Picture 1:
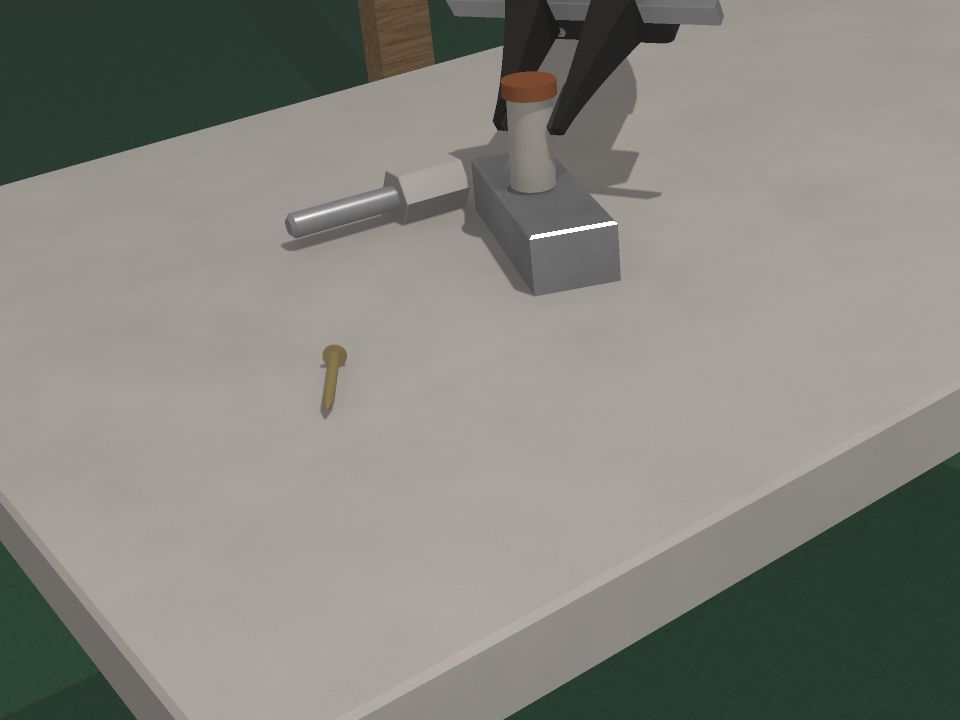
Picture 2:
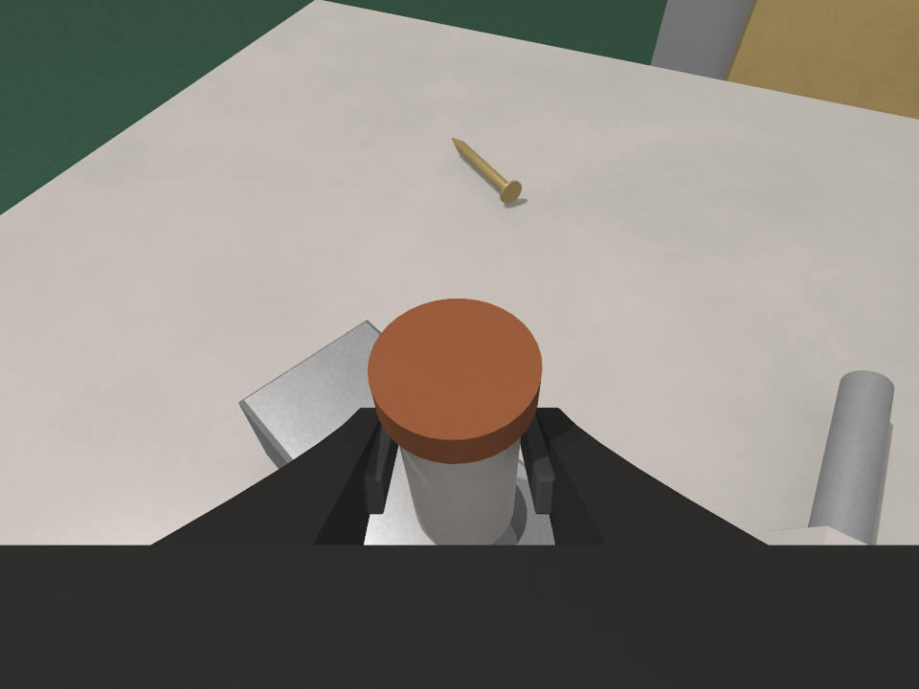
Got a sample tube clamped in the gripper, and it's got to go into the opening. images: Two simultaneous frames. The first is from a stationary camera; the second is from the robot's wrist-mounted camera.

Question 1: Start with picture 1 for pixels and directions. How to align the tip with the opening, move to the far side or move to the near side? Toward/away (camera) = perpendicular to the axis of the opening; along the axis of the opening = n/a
Far side

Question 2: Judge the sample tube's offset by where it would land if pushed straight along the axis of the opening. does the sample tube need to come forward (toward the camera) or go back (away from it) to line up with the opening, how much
back, 2 mm

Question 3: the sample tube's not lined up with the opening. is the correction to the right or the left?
to the left

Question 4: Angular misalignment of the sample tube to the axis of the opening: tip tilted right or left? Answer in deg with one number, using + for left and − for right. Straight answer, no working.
2

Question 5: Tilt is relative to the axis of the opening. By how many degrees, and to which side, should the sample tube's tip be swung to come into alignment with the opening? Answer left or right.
2 degrees, right

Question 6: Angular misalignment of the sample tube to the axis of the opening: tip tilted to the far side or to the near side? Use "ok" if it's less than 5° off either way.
ok

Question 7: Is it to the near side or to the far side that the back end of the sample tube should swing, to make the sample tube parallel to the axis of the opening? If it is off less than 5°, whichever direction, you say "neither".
neither
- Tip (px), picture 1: x=533, y=186
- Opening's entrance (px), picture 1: x=530, y=187
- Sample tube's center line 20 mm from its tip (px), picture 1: x=531, y=142
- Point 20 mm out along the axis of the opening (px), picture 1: x=526, y=143
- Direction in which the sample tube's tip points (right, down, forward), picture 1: [0.06, 0.88, 0.47]
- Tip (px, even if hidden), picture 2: x=464, y=504
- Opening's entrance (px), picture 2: x=476, y=511
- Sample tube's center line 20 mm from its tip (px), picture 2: x=461, y=457
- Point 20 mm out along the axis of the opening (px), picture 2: x=479, y=465
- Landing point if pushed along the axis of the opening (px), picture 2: x=464, y=505
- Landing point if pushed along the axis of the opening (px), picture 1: x=533, y=188

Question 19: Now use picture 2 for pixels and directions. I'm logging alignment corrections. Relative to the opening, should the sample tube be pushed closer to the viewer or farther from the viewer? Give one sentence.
It should be pushed closer to the viewer.

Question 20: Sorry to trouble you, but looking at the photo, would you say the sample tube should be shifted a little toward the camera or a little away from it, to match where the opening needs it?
toward

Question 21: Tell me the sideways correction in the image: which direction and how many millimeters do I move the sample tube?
Right, 2 mm

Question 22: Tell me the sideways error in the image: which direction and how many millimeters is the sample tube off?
Left, 2 mm

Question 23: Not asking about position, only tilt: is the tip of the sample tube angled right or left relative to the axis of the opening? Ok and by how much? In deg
2° right

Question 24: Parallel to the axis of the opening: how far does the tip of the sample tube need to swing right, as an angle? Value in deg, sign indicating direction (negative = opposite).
-2
